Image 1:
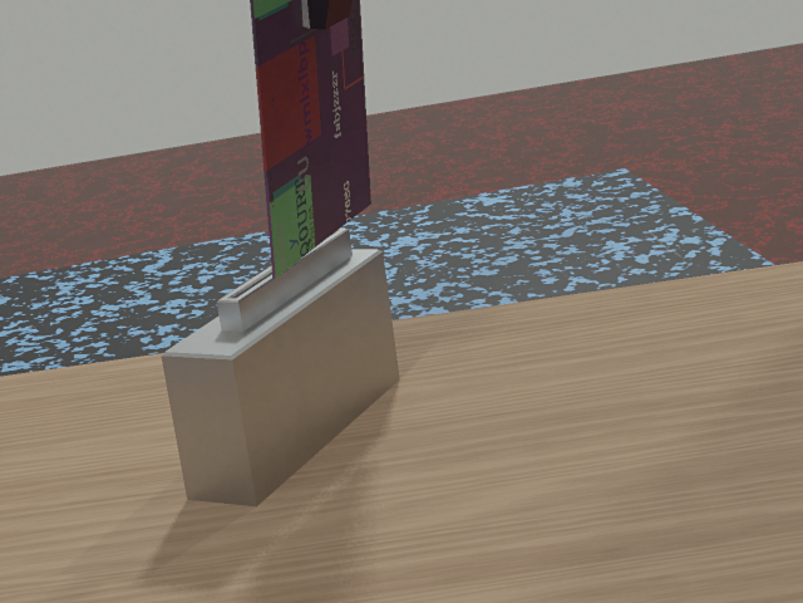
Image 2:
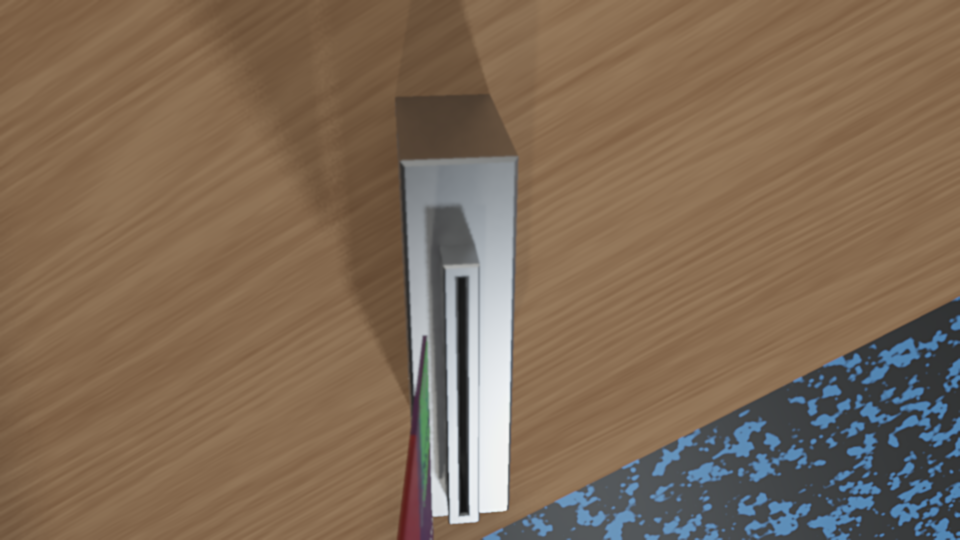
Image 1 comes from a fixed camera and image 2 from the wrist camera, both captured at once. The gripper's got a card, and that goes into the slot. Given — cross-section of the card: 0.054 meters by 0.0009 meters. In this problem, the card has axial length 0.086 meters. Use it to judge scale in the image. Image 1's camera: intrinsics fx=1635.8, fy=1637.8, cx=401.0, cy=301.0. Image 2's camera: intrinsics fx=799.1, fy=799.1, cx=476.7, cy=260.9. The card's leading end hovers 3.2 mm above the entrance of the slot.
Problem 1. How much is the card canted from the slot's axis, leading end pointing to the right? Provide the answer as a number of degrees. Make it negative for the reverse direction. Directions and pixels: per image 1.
-3.9

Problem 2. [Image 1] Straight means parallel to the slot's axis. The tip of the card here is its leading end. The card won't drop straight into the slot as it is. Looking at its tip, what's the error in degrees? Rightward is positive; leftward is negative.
-3.9°

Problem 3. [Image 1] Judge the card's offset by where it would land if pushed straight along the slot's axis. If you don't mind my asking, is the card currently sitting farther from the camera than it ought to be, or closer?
farther

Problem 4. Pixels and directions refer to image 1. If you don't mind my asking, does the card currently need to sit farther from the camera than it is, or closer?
closer

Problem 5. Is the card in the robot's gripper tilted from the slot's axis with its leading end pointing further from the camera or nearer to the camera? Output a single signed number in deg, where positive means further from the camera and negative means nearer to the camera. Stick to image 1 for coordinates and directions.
6.1

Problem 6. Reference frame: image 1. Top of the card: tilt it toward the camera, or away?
Away

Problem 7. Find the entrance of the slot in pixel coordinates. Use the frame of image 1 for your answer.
(286, 262)

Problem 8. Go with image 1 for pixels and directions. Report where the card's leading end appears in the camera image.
(324, 239)

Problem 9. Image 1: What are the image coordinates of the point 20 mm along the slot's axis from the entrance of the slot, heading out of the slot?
(275, 187)

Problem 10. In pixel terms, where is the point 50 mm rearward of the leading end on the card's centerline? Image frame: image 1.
(311, 53)

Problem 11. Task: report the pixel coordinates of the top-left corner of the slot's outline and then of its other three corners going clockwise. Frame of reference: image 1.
(231, 296), (330, 231), (335, 231), (236, 296)

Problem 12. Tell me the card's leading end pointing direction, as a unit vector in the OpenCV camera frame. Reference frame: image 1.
[0.04, 0.91, 0.41]

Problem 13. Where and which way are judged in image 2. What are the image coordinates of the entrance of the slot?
(463, 406)

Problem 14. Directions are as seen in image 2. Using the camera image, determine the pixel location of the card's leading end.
(428, 460)

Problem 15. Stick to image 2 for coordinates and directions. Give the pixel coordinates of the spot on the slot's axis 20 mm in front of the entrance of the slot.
(475, 482)

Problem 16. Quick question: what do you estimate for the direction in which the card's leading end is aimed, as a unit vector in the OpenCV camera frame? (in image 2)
[0.00, -0.42, 0.91]

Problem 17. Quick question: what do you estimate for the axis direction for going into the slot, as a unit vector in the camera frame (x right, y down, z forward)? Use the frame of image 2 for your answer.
[-0.11, -0.46, 0.88]

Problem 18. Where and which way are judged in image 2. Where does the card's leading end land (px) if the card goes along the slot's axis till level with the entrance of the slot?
(427, 448)

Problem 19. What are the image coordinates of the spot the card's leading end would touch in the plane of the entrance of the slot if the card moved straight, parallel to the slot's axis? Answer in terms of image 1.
(326, 251)
